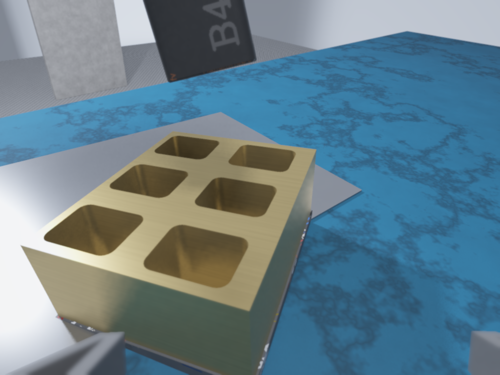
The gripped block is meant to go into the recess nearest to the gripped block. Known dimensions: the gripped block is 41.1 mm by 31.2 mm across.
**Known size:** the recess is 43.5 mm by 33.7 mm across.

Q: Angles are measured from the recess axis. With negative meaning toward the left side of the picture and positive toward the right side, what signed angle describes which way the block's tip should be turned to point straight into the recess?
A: -11°

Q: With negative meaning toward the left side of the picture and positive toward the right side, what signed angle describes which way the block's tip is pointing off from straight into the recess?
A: +11°

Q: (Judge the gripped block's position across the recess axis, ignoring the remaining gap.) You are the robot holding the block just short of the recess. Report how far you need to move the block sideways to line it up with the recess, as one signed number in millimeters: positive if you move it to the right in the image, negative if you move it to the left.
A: +7.0 mm

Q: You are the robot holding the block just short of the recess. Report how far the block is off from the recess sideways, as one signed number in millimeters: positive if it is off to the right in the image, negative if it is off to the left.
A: -7.0 mm

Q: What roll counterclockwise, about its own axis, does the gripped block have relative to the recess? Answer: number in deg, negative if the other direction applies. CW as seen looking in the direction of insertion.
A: 19

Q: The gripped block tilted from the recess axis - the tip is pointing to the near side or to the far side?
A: Near side

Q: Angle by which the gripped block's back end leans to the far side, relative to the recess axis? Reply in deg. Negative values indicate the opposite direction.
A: 13

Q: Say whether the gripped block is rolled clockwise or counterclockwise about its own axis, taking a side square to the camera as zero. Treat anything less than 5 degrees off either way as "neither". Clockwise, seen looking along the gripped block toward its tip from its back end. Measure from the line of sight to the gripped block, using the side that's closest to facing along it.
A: Clockwise

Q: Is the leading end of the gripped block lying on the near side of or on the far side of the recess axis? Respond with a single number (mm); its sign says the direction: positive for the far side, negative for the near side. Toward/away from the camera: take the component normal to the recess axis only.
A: 0.8
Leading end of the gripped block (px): [214, 71]
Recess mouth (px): [236, 195]
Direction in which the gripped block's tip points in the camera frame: [0.23, 0.91, 0.34]
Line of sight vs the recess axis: 56 degrees
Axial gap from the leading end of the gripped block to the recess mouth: 72.0 mm
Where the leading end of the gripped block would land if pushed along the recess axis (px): [224, 195]
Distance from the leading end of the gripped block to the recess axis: 7.0 mm
